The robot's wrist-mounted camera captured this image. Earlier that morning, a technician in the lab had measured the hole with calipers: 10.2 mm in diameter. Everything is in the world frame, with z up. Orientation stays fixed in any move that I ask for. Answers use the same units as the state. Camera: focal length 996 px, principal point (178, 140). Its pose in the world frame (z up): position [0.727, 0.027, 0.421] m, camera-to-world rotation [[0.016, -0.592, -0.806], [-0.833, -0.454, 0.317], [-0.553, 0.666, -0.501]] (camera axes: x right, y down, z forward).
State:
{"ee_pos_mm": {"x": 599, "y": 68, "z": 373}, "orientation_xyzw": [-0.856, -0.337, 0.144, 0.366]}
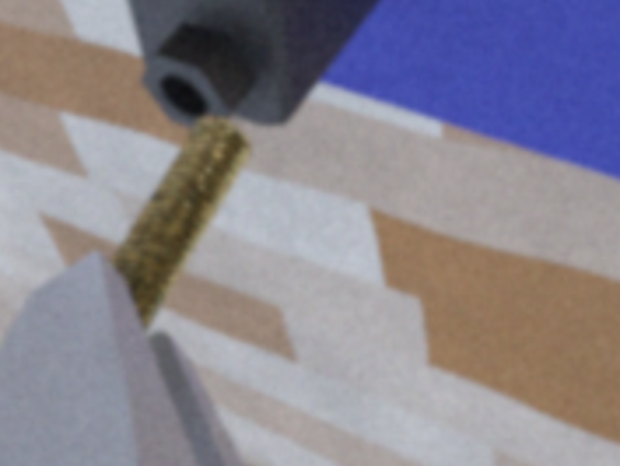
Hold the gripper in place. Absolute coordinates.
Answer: {"x": 599, "y": 68, "z": 373}

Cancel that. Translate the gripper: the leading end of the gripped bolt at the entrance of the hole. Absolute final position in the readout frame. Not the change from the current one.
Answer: {"x": 586, "y": 83, "z": 361}

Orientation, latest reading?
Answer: [-0.856, -0.337, 0.144, 0.366]
